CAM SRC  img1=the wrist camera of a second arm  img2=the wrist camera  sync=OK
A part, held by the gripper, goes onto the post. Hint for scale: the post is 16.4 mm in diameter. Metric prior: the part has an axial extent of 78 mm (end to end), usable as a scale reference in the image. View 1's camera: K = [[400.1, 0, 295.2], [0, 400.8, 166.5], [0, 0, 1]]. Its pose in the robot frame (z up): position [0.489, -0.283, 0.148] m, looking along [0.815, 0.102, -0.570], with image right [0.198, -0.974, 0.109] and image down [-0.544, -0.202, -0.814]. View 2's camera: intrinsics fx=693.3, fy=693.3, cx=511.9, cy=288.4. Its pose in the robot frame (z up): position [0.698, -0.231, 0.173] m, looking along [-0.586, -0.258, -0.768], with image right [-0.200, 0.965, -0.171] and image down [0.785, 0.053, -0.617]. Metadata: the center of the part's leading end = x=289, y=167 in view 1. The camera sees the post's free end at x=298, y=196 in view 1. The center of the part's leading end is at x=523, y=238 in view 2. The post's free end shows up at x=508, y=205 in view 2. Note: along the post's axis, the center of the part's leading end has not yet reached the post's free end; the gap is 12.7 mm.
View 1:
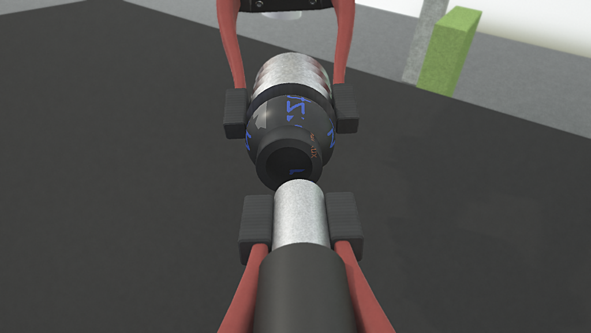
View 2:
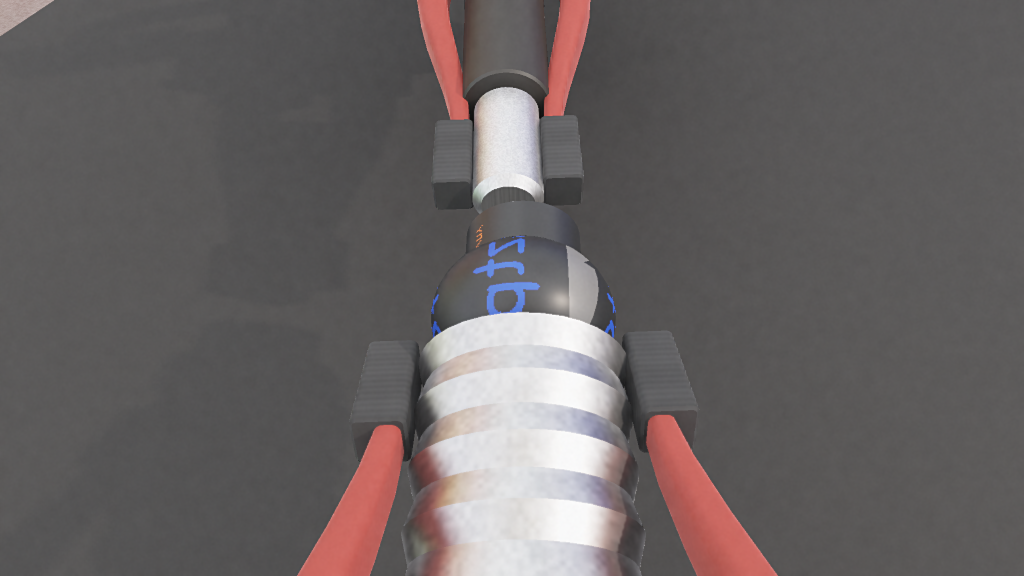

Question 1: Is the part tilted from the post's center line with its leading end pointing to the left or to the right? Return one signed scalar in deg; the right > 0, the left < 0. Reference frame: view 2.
+2
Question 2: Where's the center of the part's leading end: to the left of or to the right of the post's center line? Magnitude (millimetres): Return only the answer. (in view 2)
right, 3.0 mm
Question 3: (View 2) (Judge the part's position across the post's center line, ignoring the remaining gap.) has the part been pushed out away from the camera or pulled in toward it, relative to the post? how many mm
pulled in toward the camera, 3.4 mm
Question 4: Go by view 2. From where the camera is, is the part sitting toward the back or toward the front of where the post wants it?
front
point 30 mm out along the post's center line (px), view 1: x=296, y=150
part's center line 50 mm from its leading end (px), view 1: x=291, y=108
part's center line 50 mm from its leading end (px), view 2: x=523, y=465
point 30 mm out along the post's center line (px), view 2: x=510, y=315
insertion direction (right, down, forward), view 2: [-0.02, -0.81, 0.59]
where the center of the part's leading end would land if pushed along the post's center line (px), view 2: x=521, y=194
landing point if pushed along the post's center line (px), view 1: x=289, y=188
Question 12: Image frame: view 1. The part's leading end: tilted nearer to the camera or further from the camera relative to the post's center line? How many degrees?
0°
